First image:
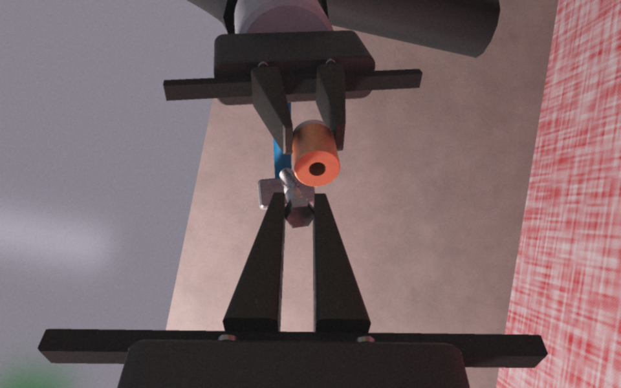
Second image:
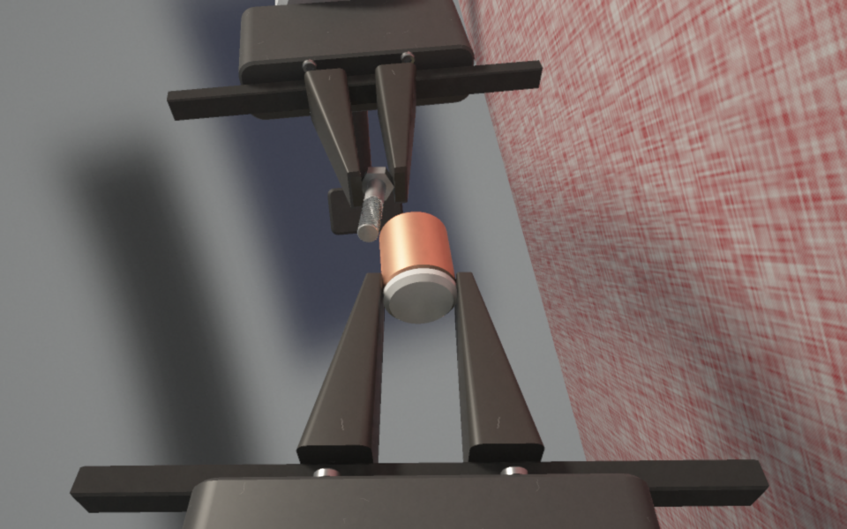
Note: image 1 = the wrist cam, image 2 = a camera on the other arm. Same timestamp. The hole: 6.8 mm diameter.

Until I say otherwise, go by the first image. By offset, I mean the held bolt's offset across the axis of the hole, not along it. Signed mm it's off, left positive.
12.3 mm

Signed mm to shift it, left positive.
-12.3 mm

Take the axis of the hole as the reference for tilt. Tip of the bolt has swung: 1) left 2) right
1

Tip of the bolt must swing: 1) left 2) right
2

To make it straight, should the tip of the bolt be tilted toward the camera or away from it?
The tip should be tilted 9° toward the camera.
